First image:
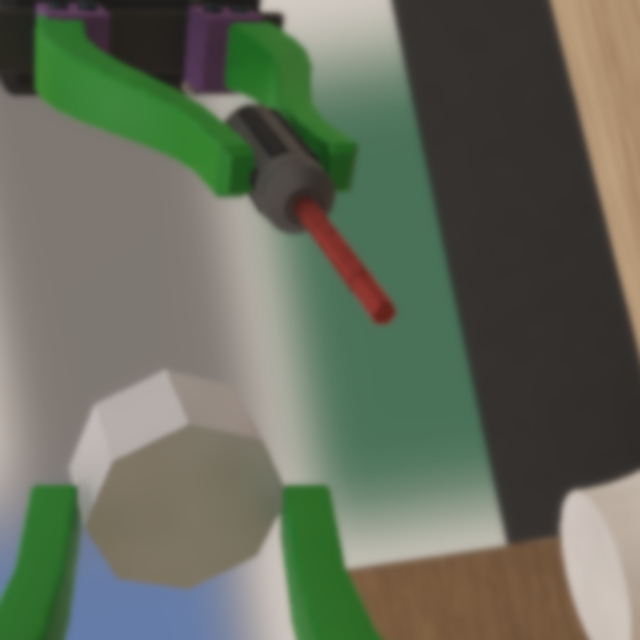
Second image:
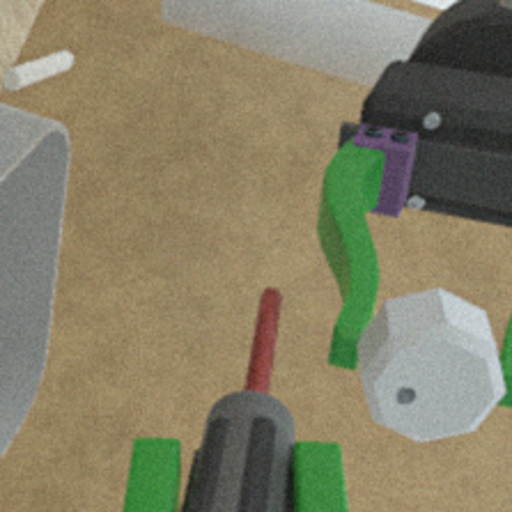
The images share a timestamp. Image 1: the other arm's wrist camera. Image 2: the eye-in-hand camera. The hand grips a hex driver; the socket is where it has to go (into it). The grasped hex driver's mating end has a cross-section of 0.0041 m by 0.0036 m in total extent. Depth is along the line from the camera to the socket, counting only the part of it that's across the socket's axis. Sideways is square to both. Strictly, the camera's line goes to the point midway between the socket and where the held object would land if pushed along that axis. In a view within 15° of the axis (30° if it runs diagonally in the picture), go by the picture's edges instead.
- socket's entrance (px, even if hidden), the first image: (196, 450)
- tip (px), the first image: (384, 314)
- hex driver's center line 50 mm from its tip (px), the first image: (290, 187)
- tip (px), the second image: (271, 295)
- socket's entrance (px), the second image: (405, 396)
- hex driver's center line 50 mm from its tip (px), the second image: (246, 453)
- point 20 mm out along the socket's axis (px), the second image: (415, 458)
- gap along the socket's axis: 0.5 mm
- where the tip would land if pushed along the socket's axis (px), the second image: (271, 294)
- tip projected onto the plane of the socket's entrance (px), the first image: (385, 316)
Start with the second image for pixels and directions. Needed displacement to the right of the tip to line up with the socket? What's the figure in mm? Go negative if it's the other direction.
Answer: 24.4
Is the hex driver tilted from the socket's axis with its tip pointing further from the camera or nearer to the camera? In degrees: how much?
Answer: further, 1°
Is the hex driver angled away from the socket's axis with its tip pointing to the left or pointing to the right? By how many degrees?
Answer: right, 2°
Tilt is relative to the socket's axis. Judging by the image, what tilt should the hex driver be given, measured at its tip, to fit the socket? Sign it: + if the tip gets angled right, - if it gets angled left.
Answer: -2°
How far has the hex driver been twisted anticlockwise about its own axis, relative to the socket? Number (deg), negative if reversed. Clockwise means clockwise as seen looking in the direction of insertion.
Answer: 4
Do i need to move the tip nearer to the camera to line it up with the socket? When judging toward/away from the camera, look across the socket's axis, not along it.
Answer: no
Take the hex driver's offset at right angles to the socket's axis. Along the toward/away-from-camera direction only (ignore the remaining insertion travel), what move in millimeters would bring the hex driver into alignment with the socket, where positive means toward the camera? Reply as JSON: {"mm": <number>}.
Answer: {"mm": -24.5}
